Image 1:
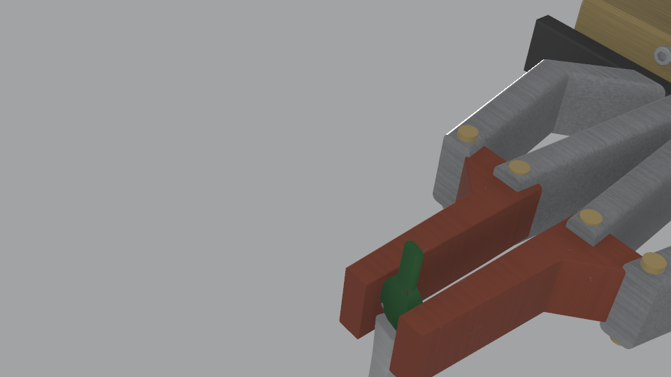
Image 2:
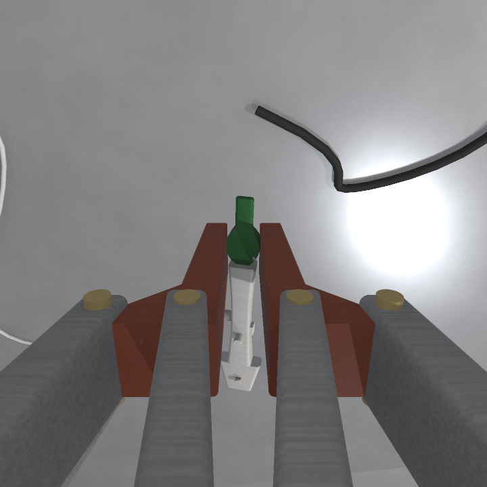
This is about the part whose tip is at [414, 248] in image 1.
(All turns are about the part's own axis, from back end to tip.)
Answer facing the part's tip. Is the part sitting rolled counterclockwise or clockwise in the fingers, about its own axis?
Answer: Clockwise
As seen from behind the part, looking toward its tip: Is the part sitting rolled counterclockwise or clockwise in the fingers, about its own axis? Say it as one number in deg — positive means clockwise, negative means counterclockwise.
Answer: -12
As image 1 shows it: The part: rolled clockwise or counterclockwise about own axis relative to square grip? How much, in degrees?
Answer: Clockwise, 12 deg
